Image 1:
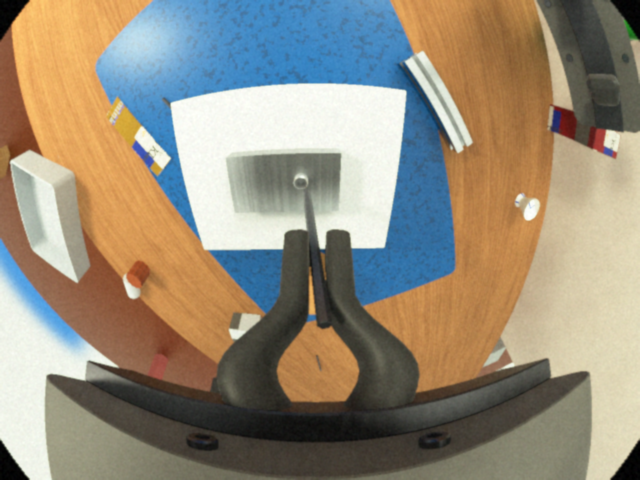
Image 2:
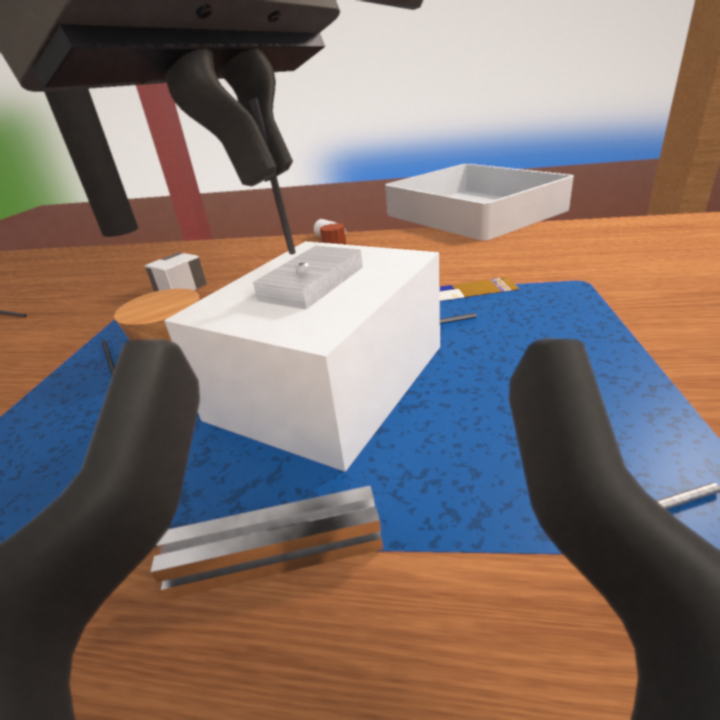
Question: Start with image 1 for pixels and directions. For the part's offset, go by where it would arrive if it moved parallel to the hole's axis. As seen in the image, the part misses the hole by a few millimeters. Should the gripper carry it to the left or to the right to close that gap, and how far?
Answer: To the left, 2.7 mm
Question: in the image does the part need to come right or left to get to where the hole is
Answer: left
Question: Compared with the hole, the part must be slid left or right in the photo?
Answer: Left
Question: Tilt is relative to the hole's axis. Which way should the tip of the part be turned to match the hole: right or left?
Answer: Right
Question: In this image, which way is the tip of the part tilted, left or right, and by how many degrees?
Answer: Left, 4 degrees
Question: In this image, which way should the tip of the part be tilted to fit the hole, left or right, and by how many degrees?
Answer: Right, 4 degrees
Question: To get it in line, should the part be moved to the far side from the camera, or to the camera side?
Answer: To the camera side, 1.5 mm.
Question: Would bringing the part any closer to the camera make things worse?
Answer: No
